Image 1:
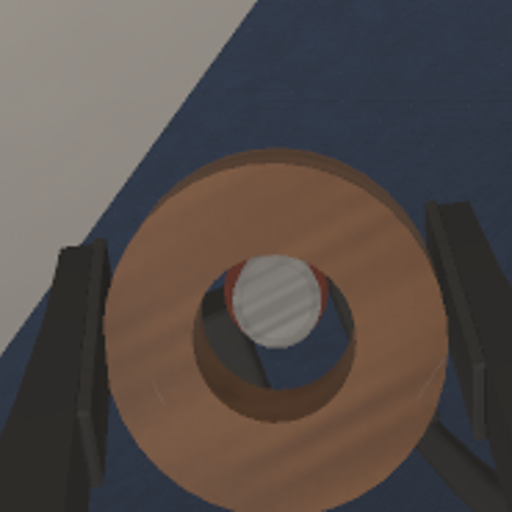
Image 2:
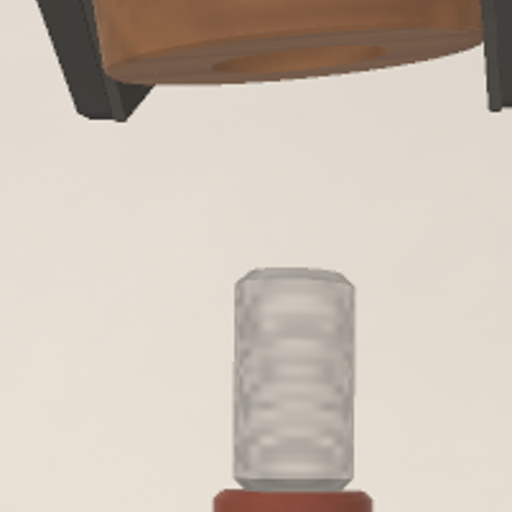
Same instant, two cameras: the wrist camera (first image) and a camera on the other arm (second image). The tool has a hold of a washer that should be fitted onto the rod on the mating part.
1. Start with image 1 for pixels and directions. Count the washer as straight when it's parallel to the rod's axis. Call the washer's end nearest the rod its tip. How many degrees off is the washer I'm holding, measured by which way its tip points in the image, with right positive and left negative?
3°
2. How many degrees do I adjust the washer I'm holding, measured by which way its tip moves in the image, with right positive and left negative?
-3°
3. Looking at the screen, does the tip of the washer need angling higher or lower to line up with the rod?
Lower
